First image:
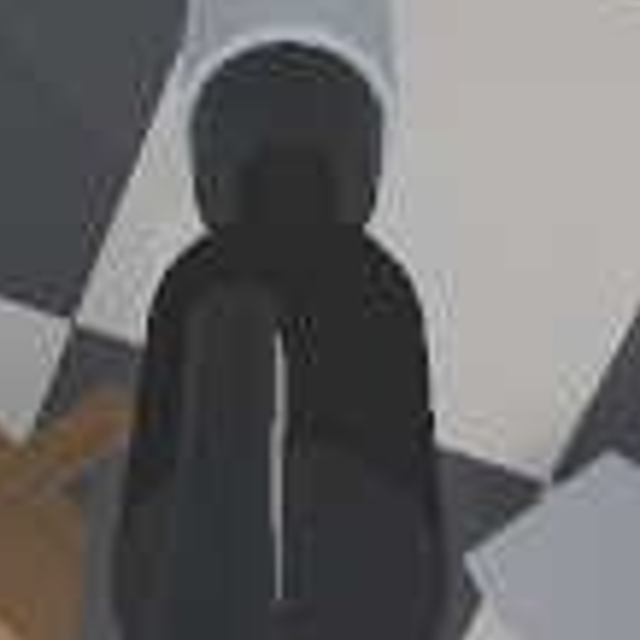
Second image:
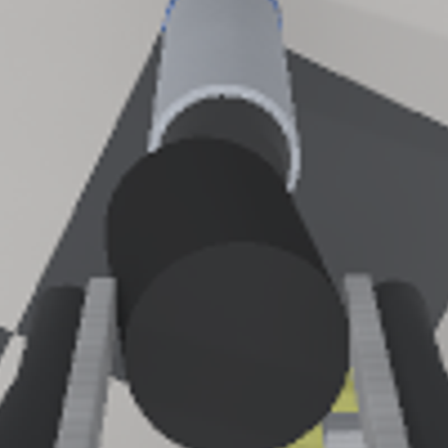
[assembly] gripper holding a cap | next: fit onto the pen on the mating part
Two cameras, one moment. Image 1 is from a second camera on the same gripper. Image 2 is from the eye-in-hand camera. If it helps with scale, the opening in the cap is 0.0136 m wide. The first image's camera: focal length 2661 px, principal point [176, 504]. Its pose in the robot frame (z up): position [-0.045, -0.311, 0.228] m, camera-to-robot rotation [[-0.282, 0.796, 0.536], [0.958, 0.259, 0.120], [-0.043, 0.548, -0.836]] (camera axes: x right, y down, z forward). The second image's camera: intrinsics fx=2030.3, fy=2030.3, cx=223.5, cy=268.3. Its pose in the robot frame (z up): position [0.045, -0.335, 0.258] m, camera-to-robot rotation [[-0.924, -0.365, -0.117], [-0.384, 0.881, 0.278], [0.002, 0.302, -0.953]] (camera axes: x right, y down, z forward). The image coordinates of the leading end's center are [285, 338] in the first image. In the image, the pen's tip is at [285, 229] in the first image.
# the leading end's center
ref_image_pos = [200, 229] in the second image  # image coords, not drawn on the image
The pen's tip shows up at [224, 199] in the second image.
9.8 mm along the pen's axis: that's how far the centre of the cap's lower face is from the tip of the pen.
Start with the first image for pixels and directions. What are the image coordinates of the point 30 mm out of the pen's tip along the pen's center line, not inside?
[280, 498]
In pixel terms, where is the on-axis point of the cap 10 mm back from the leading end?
[283, 412]
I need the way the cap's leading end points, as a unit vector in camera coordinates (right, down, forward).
[0.05, -0.46, 0.89]
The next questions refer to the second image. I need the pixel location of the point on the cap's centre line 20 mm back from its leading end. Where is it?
[224, 306]
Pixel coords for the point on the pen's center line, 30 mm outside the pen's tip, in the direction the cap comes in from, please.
[225, 306]
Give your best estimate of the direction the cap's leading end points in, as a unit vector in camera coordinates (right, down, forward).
[-0.10, -0.31, 0.95]
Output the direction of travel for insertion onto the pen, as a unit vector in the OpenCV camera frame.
[0.00, -0.30, 0.95]
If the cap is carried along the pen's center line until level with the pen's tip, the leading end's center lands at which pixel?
[201, 198]
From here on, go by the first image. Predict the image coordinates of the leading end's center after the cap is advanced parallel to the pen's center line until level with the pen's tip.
[287, 259]
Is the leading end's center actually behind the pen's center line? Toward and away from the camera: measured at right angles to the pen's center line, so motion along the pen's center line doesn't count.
Yes
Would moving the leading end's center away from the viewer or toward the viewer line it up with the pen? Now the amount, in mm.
Toward, 2 mm
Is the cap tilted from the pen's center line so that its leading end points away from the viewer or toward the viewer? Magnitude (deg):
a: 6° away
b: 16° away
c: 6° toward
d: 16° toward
a
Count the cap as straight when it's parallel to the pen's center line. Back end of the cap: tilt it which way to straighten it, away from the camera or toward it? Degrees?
Away from the camera, 6°
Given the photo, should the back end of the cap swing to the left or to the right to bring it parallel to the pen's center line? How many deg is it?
0°
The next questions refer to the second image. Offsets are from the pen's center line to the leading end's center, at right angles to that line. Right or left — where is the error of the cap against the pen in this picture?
Left
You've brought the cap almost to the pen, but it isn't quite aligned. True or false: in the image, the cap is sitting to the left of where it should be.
True
